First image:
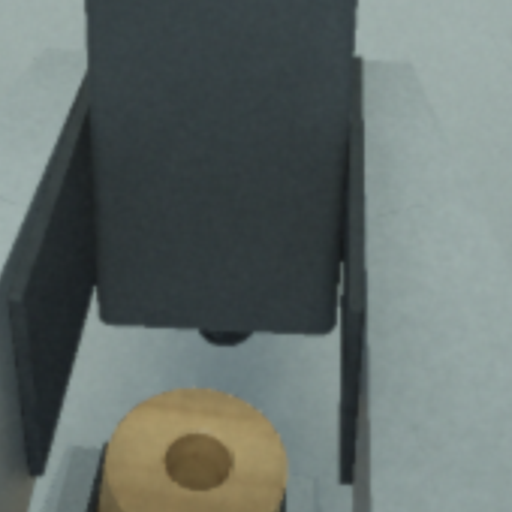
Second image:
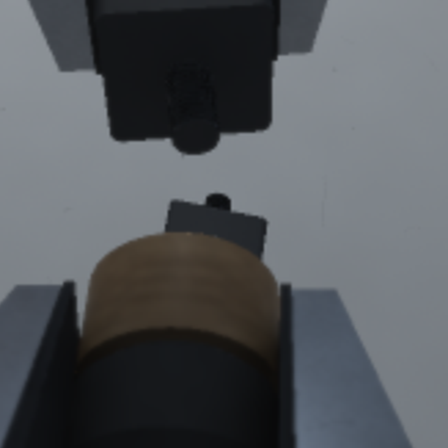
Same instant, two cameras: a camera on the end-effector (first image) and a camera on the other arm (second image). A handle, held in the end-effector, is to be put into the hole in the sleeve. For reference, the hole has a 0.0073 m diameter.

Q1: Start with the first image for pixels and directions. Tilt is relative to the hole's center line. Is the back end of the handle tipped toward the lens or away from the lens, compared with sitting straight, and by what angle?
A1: Toward the lens, 3°
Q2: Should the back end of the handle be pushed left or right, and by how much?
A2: Right, 8°
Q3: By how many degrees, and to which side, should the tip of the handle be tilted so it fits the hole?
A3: 8° to the left
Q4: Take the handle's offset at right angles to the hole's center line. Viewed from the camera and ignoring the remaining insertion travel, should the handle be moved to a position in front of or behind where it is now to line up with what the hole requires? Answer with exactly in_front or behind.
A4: behind
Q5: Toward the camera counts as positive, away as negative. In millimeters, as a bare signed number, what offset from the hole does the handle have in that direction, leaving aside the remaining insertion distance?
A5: 1.8
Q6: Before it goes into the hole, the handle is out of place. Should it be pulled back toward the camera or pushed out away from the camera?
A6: Pushed out
